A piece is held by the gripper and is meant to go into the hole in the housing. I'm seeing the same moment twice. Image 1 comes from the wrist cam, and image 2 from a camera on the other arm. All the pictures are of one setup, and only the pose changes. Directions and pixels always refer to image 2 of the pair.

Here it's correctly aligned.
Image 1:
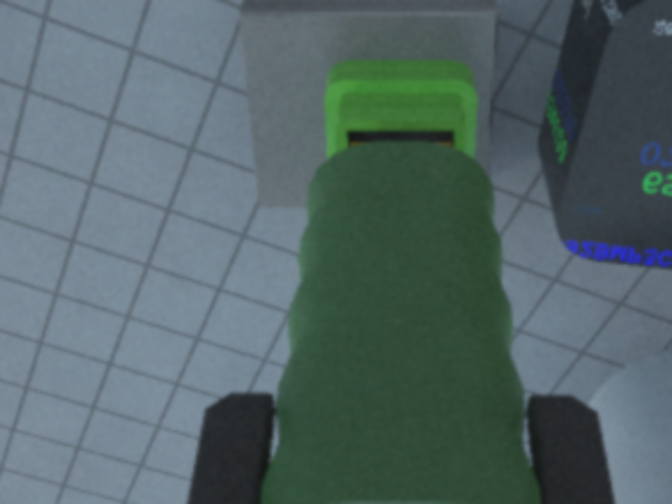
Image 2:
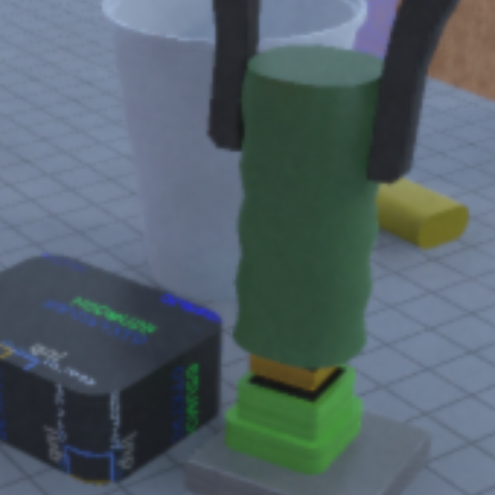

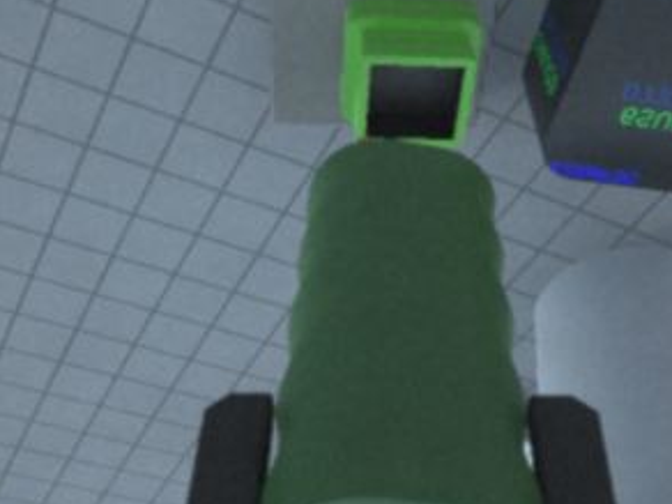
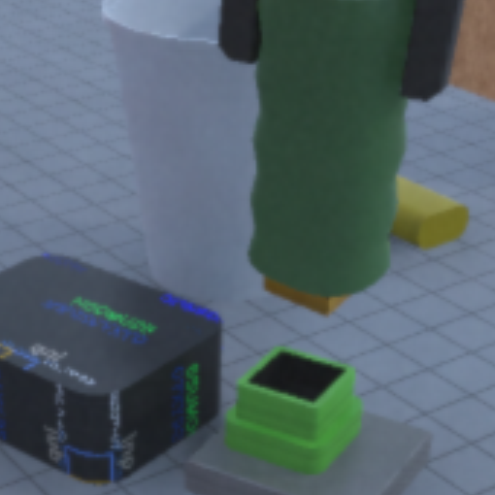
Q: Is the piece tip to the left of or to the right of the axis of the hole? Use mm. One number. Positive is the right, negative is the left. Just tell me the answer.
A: 2.3
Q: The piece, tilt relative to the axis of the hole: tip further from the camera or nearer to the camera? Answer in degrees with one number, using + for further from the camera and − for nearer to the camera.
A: 9
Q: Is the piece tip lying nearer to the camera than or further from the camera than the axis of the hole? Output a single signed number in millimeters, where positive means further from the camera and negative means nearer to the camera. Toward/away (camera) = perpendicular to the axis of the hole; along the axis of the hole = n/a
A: -3.4
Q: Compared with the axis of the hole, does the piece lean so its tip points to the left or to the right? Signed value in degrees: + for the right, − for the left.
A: -1
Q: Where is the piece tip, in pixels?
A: (315, 286)
